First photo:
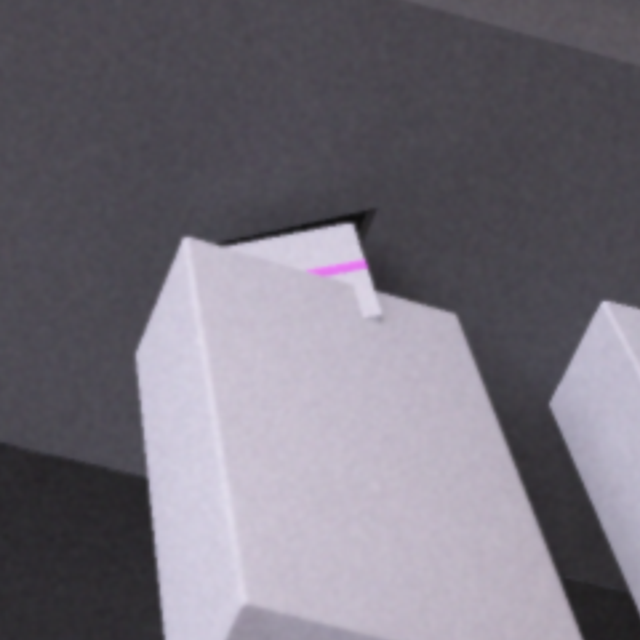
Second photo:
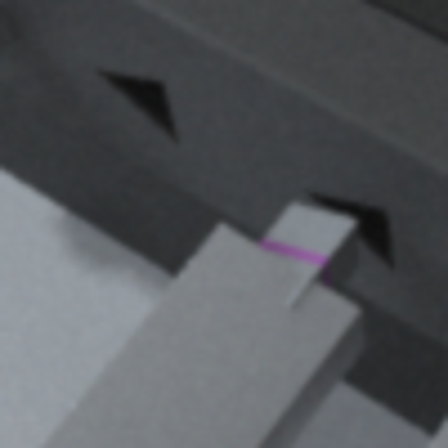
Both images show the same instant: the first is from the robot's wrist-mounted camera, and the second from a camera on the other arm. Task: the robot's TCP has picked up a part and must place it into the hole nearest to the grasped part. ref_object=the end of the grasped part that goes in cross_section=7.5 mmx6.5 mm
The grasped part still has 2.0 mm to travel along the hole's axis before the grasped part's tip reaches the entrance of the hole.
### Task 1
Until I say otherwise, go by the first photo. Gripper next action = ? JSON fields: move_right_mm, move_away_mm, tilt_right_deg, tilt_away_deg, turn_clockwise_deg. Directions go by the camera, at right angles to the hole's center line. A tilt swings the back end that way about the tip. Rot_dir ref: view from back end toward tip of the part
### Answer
{"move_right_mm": 0.2, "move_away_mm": 1.5, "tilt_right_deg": 0, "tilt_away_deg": 0, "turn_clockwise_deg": -2}
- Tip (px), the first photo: x=280, y=274
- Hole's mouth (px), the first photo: x=286, y=280
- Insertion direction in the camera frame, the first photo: [-0.01, -0.53, 0.85]
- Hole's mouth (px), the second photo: x=361, y=224
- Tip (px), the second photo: x=336, y=228
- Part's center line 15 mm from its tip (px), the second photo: x=224, y=373
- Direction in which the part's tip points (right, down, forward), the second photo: [0.57, -0.68, 0.46]
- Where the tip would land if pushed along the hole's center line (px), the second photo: x=350, y=210
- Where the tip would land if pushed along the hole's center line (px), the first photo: x=276, y=255
